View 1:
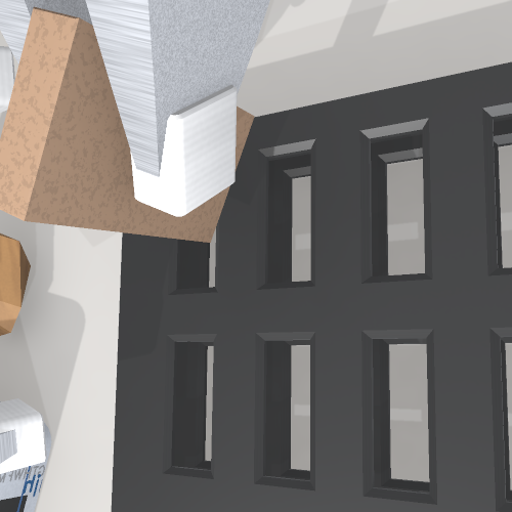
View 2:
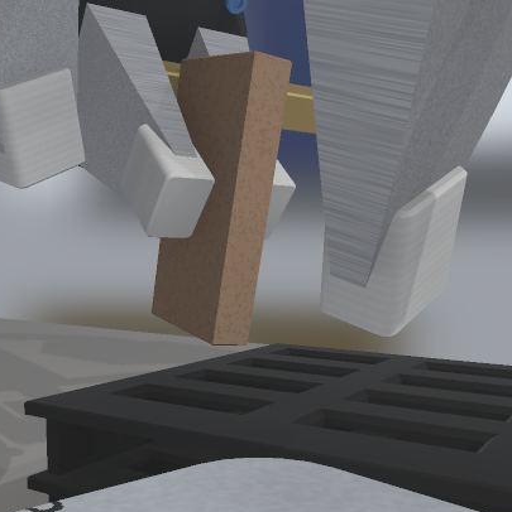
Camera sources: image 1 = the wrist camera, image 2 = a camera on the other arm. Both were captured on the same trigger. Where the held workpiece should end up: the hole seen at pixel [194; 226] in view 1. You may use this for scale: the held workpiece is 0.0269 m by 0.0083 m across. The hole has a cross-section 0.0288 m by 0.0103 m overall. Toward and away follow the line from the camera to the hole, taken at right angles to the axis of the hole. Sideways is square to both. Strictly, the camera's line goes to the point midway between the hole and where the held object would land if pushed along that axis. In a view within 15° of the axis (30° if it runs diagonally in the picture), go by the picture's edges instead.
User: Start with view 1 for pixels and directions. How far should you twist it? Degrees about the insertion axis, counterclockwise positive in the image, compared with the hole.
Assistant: +25
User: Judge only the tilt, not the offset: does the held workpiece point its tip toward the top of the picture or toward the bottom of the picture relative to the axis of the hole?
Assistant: Up
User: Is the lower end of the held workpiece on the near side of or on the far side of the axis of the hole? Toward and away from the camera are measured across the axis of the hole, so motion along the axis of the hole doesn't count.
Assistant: Near side
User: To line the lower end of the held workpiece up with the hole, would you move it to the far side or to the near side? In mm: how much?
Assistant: Far side, 6.6 mm
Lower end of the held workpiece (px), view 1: (216, 175)
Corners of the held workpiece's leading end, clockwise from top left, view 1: (220, 106), (255, 116), (211, 242), (179, 229)
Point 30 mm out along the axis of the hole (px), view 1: (117, 189)
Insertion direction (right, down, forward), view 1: [0.51, 0.12, 0.85]
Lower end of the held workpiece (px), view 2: (196, 328)
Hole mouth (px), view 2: (190, 397)
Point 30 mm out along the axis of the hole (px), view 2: (191, 244)
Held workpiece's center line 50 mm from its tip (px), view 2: (230, 81)
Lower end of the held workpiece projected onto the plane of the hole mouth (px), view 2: (196, 384)
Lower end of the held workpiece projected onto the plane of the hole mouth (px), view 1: (240, 191)
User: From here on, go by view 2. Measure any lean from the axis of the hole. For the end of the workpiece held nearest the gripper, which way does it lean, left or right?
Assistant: right
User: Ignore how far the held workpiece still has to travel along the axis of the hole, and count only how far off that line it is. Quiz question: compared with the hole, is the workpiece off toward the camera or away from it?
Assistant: Away from it
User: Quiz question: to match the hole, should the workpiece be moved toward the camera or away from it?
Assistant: Toward it
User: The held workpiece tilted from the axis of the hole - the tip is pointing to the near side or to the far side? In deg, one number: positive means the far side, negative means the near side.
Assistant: 6
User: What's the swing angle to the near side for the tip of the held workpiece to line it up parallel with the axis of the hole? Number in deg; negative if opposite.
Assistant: 6
